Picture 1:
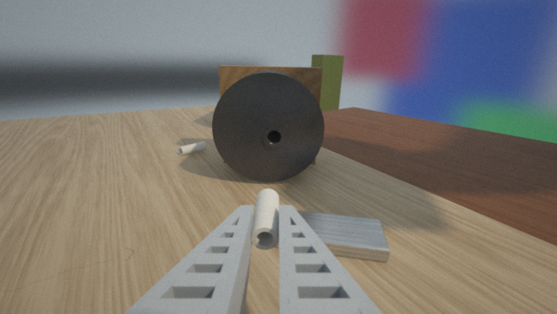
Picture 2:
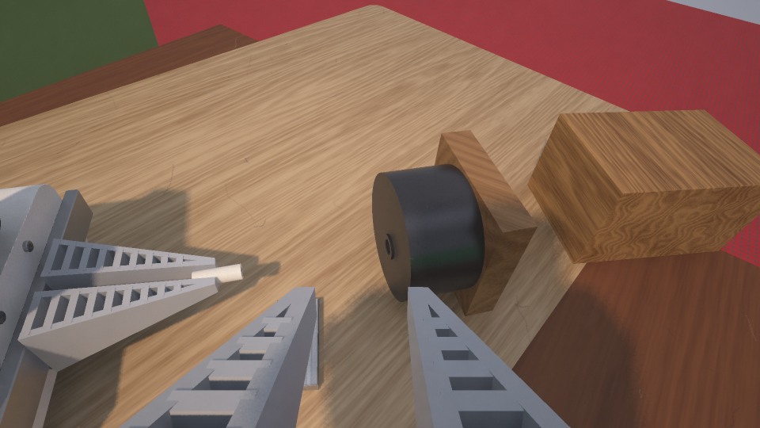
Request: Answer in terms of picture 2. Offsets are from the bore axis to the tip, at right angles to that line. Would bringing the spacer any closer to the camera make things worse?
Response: No
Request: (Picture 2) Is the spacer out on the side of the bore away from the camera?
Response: Yes
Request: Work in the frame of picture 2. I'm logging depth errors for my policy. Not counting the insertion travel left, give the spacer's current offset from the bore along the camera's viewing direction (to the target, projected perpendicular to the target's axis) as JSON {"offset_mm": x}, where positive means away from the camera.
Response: {"offset_mm": 1.1}
